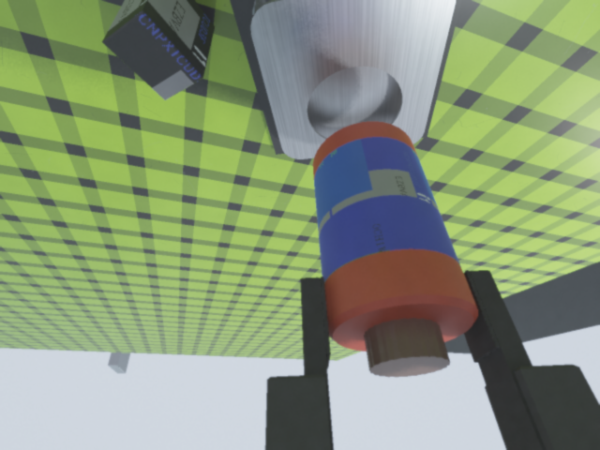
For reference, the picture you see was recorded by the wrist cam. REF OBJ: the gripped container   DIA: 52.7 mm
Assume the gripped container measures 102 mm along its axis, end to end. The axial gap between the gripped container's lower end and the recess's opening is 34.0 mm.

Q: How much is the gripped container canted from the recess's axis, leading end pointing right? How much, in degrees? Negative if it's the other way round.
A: -3
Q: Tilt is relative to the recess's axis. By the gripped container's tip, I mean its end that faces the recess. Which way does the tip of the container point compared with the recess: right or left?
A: Left
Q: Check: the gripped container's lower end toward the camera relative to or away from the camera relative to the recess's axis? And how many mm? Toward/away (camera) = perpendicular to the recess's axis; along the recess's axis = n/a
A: 6 mm away
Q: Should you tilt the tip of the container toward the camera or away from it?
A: toward
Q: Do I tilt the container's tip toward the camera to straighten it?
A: Yes.
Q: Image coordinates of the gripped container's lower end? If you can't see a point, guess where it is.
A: (362, 161)
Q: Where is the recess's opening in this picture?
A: (354, 109)
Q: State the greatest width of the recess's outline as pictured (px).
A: 97
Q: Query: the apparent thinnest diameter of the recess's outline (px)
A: 75
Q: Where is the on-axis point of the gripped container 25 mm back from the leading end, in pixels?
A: (370, 196)
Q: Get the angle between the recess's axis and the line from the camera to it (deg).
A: 41
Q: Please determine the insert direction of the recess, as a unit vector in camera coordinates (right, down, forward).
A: [-0.01, -0.85, 0.53]
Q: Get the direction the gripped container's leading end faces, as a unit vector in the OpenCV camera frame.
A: [-0.03, -0.78, 0.62]
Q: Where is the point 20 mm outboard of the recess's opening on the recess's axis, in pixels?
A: (357, 134)
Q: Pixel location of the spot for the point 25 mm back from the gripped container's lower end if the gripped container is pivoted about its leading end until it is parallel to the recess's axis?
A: (368, 200)
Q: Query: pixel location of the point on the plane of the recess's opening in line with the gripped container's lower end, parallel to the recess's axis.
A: (355, 117)
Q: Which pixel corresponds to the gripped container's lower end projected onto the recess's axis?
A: (361, 154)
